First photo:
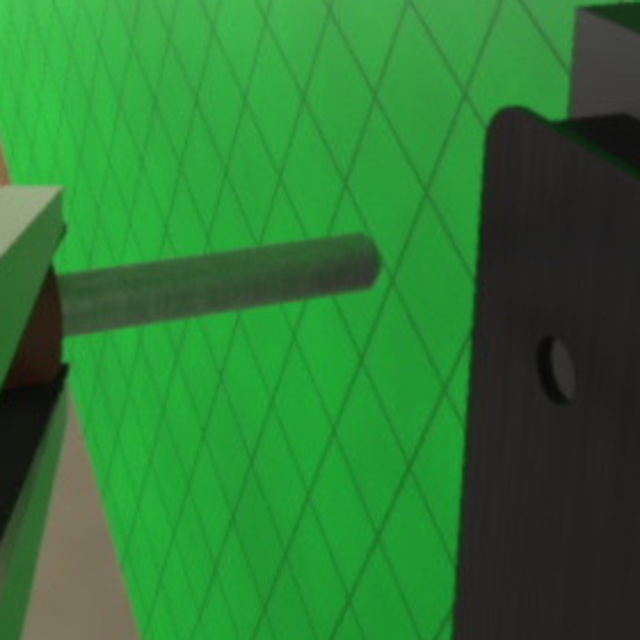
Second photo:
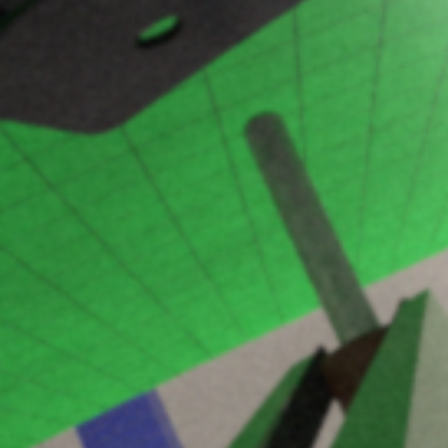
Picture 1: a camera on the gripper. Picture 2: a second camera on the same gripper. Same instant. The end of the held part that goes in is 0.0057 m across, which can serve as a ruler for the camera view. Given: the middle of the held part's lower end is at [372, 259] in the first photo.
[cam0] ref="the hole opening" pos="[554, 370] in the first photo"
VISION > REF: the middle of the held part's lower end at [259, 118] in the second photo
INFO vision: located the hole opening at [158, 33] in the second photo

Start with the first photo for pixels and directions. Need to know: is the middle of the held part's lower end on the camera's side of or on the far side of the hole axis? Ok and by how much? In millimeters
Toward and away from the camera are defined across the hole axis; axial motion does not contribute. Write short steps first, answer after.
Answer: The first photo: tip at [372, 259], hole at [554, 370]
The second photo: tip at [259, 118], hole at [158, 33]
Let g be the gap along the axis, d the offset away from the first photo's camera, and s the offset downward in the first photo
s ≈ -12.4 mm
In the first photo it looks 14.8 mm out along the axis: 0.86 g + 0.51 d + 0.03 s = 14.8
In the second photo it looks 7.9 mm across the axis (right is positive): 0.82 d + 0.57 s = 7.9
Solving: g = 6.8 mm, d = 18.3 mm
Final answer: 18.3 mm to the far side

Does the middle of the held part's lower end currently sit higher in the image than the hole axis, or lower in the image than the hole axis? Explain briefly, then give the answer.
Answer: Tip at [372, 259], hole at [554, 370]
Gap along the axis ≈ 6.7 mm
Pushed straight in, it lands at [434, 250]
Its miss has a component of 137.9 px up in the image
Scale that way ≈ 11.09 px/mm
Offset = 137.9 / 11.09 = 12.4 mm
Final answer: higher
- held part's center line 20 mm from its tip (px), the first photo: [177, 288]
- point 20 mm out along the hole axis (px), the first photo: [344, 410]
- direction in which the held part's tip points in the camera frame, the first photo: [0.92, -0.07, 0.38]
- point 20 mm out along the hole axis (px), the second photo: [222, 187]
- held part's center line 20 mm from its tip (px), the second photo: [321, 253]
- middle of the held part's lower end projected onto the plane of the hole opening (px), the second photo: [240, 75]
